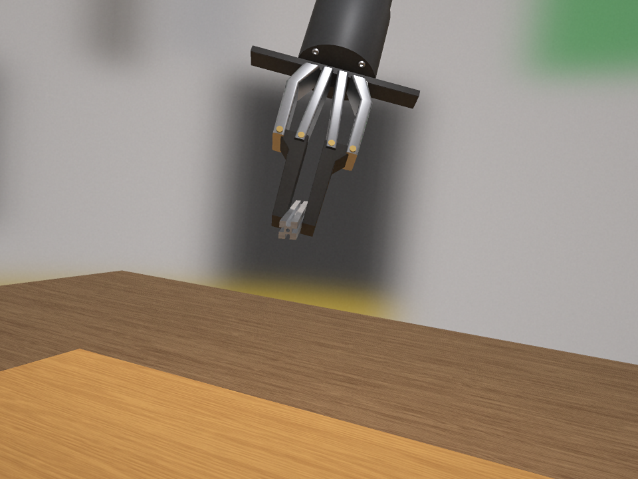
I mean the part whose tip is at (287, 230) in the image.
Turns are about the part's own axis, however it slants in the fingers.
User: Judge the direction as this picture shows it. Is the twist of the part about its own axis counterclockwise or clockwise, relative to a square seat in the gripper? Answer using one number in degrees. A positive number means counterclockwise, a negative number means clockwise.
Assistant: +10

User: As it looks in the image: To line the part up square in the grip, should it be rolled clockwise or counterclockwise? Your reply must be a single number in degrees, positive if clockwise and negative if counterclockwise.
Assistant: +10

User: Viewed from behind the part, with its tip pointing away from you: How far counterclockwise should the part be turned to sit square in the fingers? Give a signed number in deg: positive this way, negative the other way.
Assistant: +10
